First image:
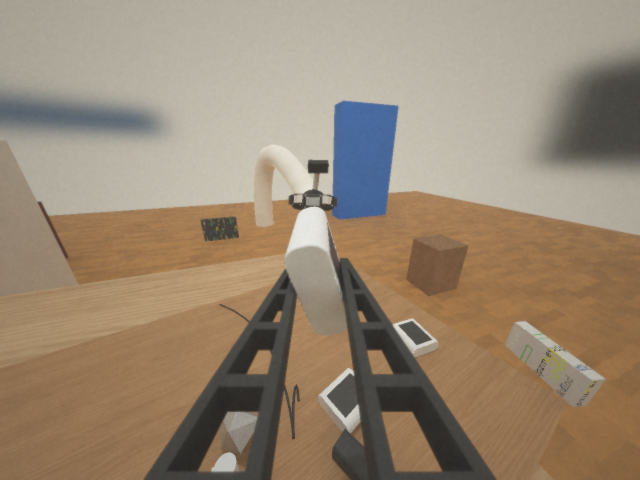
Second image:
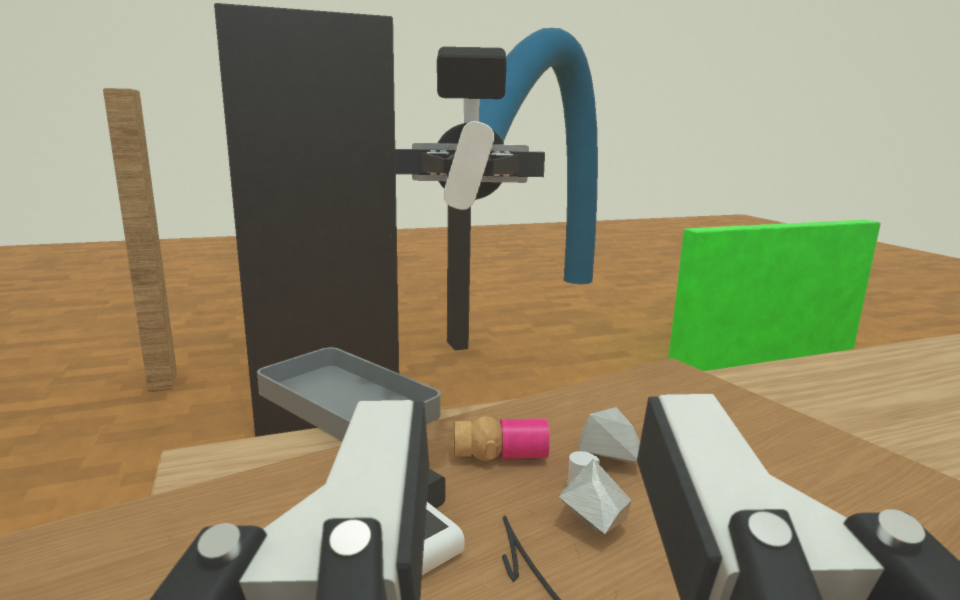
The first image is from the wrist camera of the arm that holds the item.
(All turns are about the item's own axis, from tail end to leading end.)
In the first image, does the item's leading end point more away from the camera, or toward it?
away

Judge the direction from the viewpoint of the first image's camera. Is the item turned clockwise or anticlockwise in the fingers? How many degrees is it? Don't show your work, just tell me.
anticlockwise, 17°

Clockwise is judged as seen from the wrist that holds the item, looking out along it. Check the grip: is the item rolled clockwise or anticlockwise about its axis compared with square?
anticlockwise

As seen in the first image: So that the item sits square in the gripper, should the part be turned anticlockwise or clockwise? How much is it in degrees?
clockwise, 17°

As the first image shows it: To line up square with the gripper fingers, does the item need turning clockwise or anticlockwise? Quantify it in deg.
clockwise, 17°
